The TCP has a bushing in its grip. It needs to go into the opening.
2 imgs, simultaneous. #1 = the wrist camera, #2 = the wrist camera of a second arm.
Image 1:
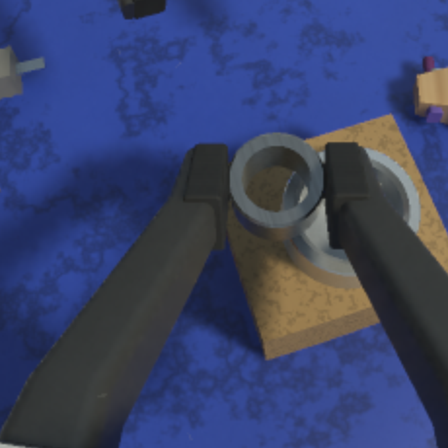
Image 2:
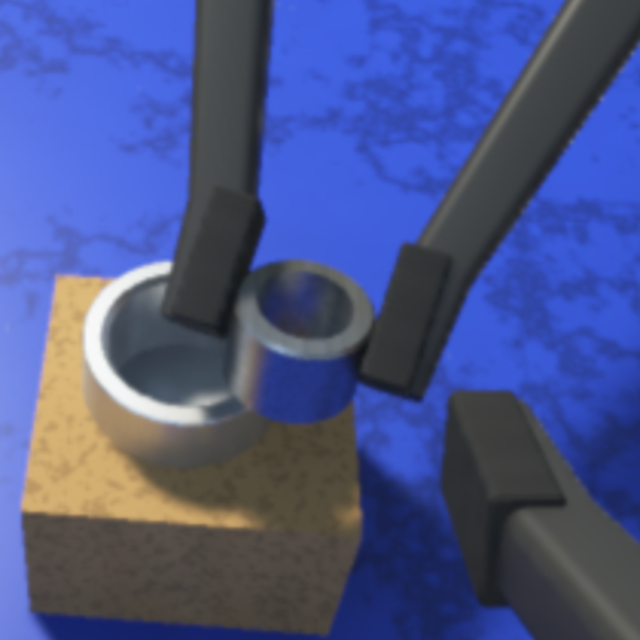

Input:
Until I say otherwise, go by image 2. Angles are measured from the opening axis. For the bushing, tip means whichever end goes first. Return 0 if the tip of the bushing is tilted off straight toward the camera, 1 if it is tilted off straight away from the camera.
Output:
0
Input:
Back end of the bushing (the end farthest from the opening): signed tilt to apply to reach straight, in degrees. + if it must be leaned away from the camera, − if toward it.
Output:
-7°
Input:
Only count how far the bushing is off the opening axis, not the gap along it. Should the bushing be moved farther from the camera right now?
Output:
Yes
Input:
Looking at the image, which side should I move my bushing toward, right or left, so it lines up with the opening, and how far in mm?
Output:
Left, 19.0 mm
